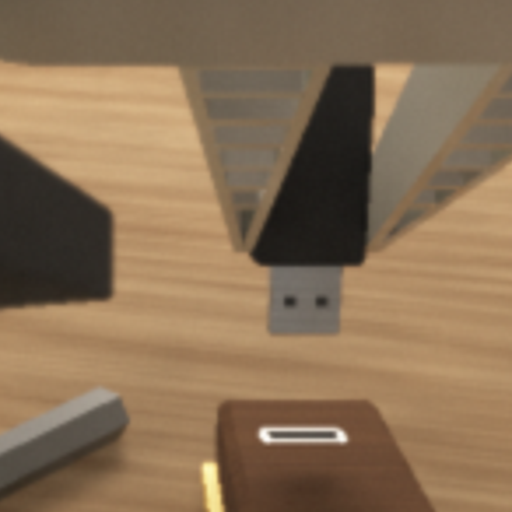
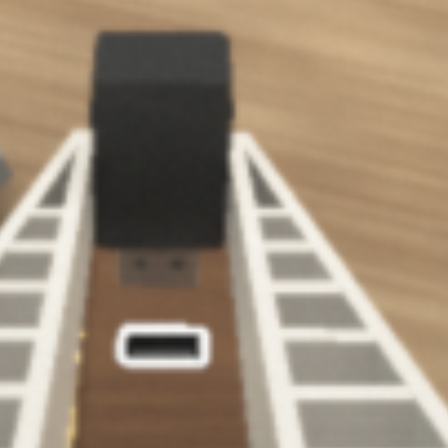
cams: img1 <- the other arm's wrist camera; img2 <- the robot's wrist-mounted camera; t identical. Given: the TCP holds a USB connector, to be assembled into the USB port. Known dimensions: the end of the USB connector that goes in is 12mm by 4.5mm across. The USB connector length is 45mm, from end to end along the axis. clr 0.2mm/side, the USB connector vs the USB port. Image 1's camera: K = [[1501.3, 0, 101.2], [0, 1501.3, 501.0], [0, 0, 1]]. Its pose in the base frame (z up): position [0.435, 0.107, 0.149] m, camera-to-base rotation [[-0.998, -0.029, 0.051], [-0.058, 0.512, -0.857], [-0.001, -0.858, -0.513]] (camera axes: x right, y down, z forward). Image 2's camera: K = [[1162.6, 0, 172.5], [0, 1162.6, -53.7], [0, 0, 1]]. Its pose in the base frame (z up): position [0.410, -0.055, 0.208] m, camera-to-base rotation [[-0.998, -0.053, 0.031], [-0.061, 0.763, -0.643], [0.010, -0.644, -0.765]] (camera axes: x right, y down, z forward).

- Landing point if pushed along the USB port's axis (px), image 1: [297, 435]
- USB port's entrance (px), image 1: [302, 435]
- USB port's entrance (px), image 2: [163, 346]
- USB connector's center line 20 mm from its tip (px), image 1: [308, 213]
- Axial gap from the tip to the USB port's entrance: 19 mm
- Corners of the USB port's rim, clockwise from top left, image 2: [125, 331], [202, 333], [202, 360], [124, 358]
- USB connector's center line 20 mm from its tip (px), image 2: [160, 186]
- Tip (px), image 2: [158, 275]
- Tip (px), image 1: [302, 332]
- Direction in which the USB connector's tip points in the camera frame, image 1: [-0.01, 0.95, 0.31]
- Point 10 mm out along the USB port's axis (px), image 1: [305, 380]
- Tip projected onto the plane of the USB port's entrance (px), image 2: [157, 345]
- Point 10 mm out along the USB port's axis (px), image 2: [164, 309]
